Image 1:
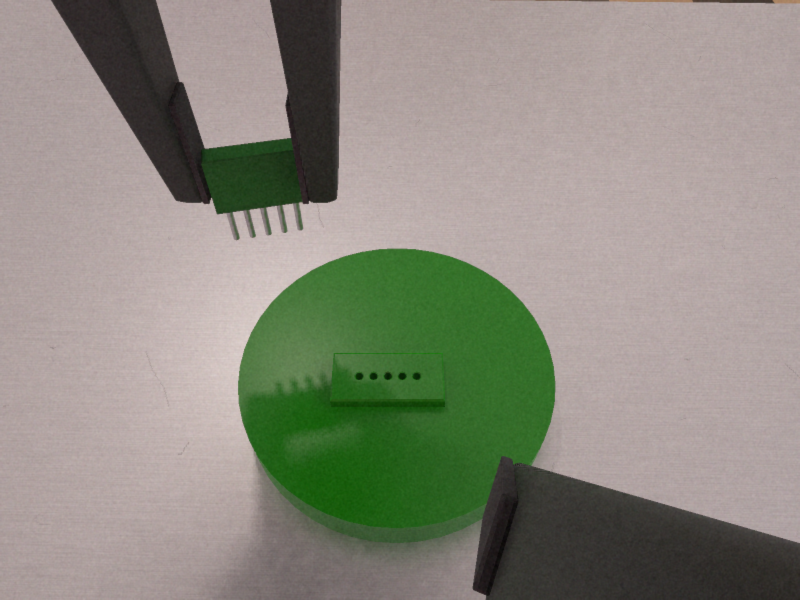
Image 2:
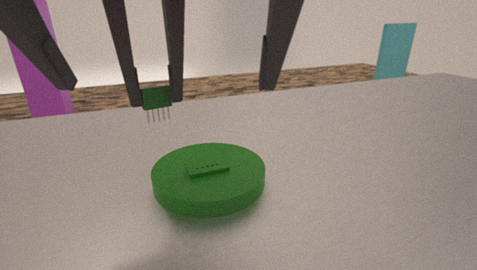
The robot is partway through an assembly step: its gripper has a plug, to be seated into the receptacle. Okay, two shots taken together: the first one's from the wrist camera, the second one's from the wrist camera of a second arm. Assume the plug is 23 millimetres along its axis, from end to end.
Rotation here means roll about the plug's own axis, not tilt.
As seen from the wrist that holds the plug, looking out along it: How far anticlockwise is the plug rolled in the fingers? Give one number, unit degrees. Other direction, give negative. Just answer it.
13
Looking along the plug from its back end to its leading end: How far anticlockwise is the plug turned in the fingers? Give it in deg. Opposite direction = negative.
13
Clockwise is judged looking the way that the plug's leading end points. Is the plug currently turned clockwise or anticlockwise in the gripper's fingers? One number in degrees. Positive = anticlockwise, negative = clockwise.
13
